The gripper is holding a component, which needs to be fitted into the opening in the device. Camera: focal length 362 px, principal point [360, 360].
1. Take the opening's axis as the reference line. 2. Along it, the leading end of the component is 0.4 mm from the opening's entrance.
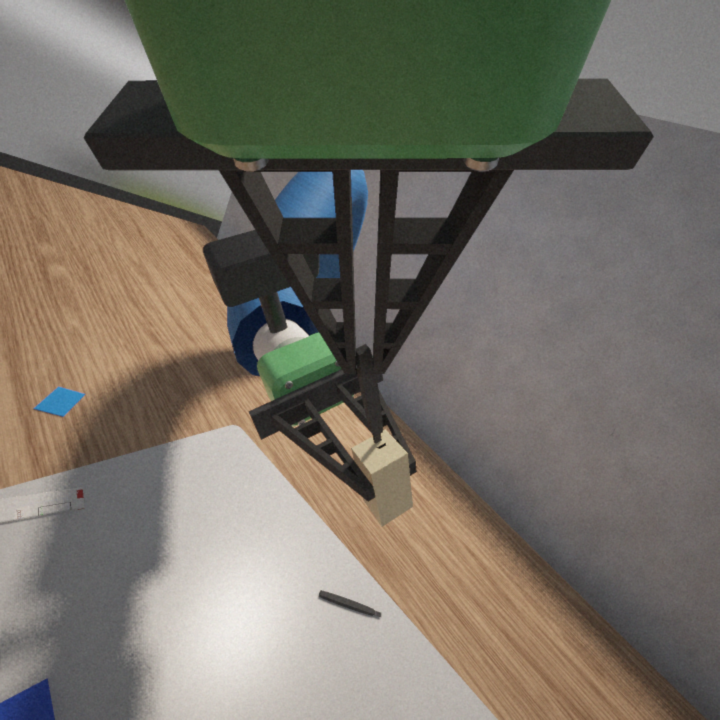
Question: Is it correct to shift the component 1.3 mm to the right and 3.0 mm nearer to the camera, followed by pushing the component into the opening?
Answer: No. Tilt the component's rear end 13 deg further from the camera, pivoting on its tip. Then make that move, and push it straight in.
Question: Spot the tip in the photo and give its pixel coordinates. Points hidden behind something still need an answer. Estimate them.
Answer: [378, 441]
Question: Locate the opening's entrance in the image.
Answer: [381, 446]
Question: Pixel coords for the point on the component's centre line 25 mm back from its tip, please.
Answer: [373, 412]
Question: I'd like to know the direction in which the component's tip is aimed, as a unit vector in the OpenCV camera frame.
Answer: [0.12, 0.66, 0.74]
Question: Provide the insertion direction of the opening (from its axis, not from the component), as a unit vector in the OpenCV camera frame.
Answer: [0.14, 0.81, 0.57]
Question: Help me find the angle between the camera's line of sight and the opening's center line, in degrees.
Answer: 41
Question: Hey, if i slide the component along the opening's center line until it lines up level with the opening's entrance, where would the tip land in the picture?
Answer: [378, 441]
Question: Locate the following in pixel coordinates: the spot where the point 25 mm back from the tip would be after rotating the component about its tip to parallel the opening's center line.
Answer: [371, 402]
